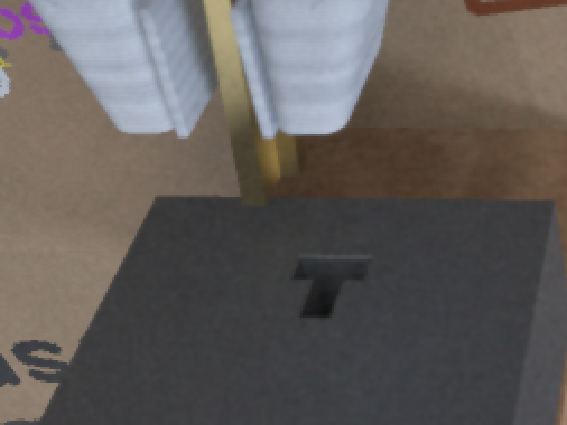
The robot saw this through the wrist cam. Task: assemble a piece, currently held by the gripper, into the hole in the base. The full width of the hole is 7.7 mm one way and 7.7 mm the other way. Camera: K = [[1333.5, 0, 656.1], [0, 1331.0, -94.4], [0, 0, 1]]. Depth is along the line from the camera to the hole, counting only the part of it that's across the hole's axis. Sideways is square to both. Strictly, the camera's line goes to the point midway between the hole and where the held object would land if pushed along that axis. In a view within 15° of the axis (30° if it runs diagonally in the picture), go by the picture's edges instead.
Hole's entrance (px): (324, 285)
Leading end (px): (265, 182)
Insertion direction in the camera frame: [0.06, 0.83, 0.56]
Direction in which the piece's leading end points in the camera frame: [-0.02, 0.86, 0.51]
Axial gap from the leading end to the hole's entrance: 2.6 mm
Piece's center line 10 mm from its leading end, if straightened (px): (244, 116)
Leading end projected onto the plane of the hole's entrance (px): (270, 199)
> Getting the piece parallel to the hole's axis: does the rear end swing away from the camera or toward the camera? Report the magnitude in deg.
Toward, 1 degree
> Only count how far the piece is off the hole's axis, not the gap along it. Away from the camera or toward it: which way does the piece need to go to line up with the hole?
toward
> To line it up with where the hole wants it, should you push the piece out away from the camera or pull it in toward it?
Pull in
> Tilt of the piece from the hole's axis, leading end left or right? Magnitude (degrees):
Left, 5 degrees
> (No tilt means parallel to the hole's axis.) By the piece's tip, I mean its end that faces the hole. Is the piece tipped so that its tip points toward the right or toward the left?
Its tip points toward the left.
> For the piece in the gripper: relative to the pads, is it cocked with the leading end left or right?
Left
